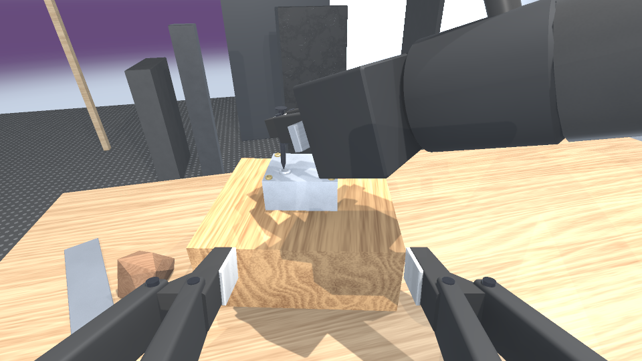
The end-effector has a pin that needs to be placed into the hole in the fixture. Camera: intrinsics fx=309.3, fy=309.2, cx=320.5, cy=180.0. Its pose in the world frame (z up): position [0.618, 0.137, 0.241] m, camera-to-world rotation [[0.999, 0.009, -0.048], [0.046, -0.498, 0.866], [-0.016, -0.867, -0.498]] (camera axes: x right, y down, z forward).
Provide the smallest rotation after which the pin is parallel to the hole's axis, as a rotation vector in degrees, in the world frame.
[2, -2, 0]
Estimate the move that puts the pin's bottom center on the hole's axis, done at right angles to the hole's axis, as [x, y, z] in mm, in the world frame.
[1.4, -1.9, 0.0]
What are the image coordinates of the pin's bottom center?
(283, 169)
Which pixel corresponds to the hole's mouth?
(284, 170)
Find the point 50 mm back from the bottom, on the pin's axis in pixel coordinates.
(281, 117)
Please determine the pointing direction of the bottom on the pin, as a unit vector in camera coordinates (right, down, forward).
[-0.02, 0.88, 0.48]
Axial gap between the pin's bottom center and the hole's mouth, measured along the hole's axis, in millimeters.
0.2 mm
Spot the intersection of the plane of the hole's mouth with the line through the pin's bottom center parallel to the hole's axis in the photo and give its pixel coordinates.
(283, 169)
